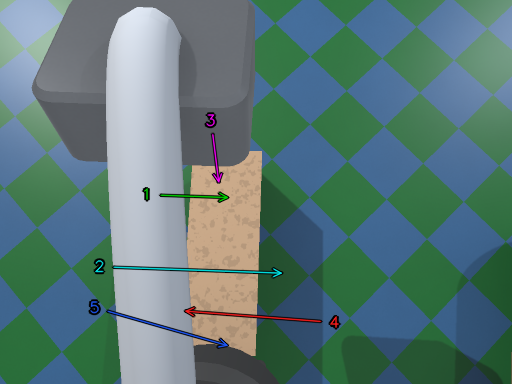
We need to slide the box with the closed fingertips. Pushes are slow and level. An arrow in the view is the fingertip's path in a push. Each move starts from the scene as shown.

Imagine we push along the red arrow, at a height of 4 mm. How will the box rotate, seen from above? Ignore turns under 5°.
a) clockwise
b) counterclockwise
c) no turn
a

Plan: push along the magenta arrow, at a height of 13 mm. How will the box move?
It slides along with almost no turn.

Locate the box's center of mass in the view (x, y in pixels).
[226, 250]
